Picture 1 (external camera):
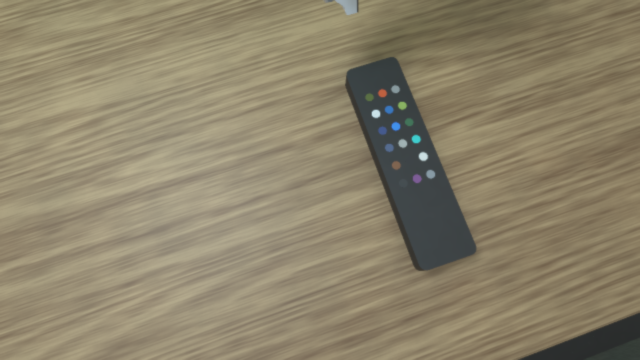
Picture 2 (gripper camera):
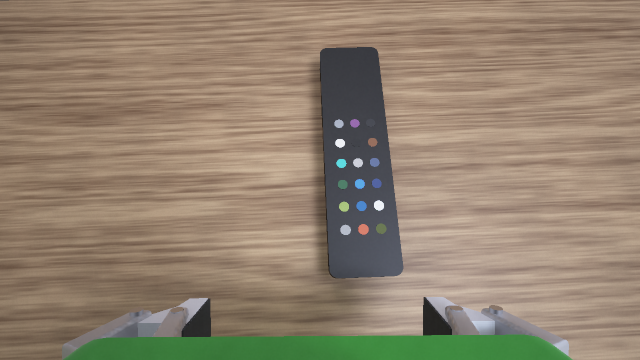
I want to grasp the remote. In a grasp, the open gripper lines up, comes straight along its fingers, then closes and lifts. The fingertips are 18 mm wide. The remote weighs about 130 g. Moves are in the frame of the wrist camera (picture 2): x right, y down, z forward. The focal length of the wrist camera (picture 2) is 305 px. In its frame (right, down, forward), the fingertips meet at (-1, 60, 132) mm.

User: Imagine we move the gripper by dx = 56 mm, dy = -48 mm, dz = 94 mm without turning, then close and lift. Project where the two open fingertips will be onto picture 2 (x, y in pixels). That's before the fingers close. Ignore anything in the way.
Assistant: (332, 196) and (455, 196)

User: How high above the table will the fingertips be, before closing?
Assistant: 5 mm

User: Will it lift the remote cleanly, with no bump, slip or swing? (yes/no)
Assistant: no
